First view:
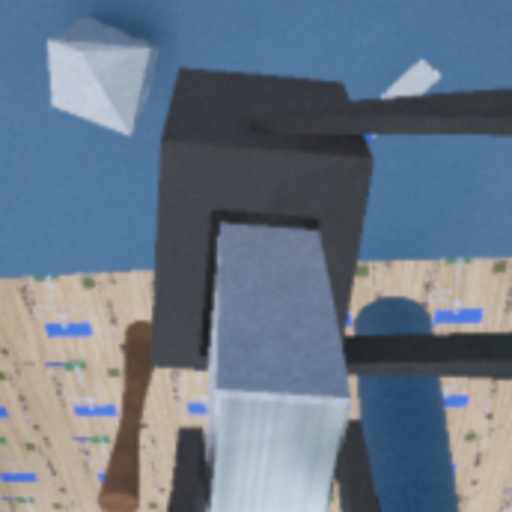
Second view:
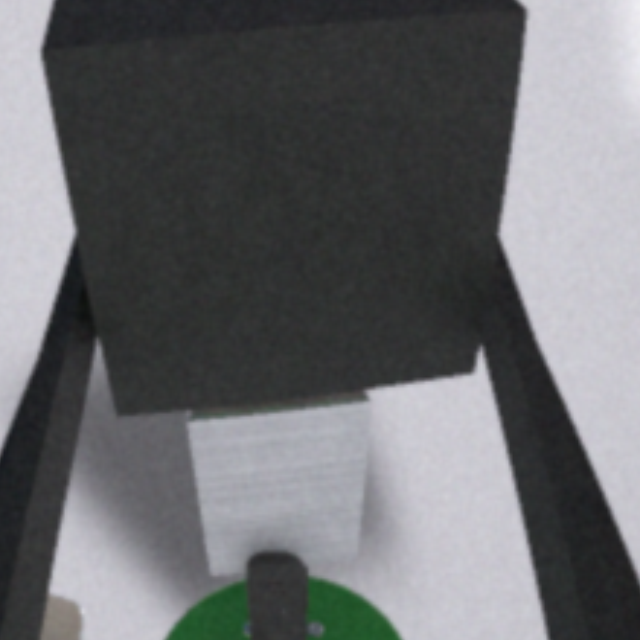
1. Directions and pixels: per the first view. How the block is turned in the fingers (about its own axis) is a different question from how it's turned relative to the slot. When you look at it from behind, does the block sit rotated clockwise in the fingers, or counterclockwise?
clockwise
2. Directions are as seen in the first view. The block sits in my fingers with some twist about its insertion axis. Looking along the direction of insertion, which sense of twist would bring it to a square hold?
Counterclockwise
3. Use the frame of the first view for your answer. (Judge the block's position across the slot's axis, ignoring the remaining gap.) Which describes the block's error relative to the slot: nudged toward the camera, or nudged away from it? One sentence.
It's nudged toward the camera.
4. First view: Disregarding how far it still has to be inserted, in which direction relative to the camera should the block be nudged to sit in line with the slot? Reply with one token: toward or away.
away
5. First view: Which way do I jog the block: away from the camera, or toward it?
away
